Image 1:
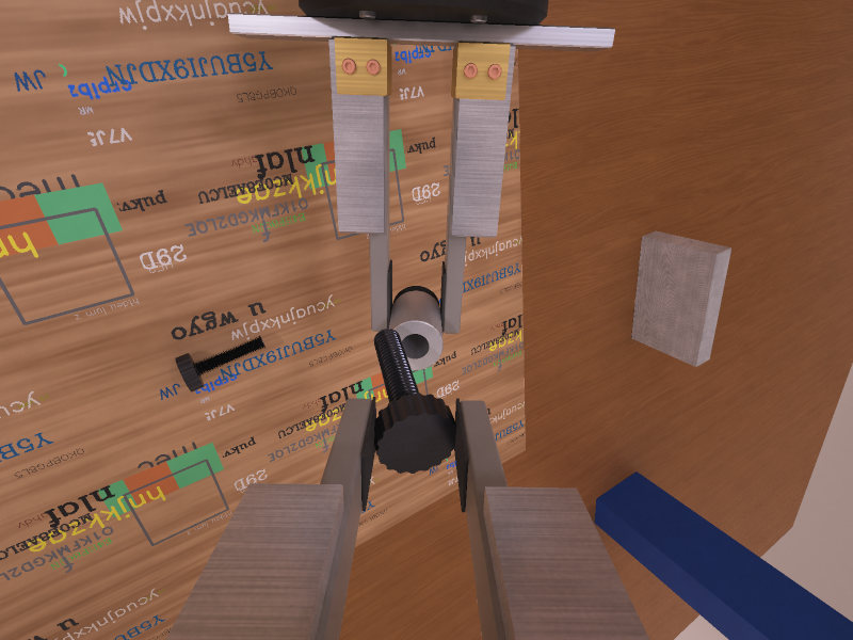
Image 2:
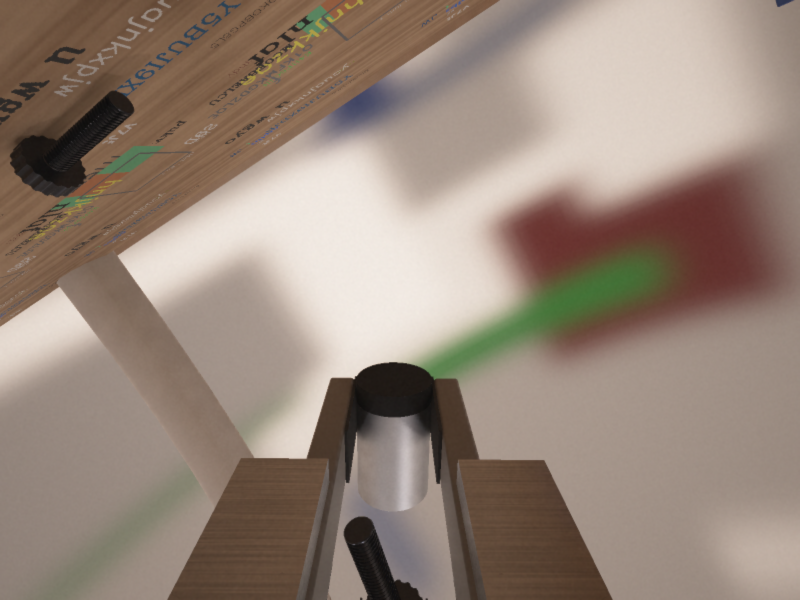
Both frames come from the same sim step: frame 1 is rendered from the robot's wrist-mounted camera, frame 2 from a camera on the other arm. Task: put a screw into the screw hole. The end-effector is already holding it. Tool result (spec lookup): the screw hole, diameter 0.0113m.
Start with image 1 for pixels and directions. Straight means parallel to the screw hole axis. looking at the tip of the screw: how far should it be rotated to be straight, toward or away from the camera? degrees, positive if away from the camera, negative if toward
+7.1°

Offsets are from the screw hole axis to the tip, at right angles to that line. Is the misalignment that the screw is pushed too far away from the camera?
No

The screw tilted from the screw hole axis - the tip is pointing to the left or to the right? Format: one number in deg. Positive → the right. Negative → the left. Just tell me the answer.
-14.2

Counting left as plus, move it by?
-11.1 mm
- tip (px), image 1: (386, 338)
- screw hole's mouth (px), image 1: (415, 346)
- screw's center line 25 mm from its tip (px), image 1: (399, 382)
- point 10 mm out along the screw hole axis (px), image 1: (414, 359)
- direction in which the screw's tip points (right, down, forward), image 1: [-0.24, -0.54, 0.81]
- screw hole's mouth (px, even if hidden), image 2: (392, 486)
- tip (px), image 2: (358, 529)
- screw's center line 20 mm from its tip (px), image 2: (374, 570)
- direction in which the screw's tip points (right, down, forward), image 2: [-0.22, -0.89, -0.41]
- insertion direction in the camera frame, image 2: [0.01, -0.96, -0.29]
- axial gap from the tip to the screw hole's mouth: 0.0093 m
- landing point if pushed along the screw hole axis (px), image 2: (357, 504)
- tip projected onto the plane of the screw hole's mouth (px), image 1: (388, 327)

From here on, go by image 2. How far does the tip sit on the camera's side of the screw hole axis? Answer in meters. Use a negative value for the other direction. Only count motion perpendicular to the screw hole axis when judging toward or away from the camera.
0.0074

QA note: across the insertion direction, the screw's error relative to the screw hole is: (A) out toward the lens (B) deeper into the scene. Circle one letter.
A
